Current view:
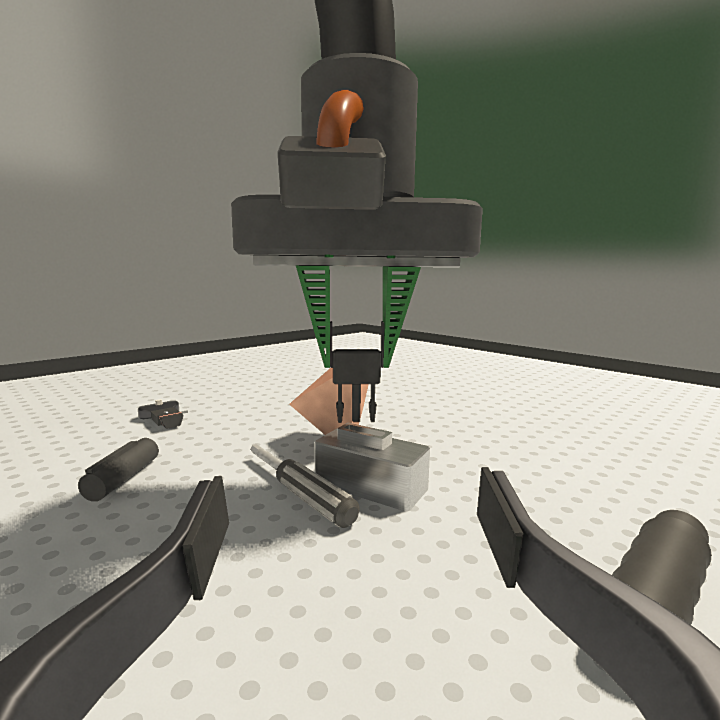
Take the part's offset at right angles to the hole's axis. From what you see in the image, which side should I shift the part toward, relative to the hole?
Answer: The right
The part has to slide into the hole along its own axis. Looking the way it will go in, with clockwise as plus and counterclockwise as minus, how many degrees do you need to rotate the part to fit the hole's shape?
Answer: +34°
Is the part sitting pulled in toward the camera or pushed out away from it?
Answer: Pushed out away from the camera, 9.1 mm.
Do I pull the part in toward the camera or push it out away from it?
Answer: Pull it in toward the camera, 9.1 mm.
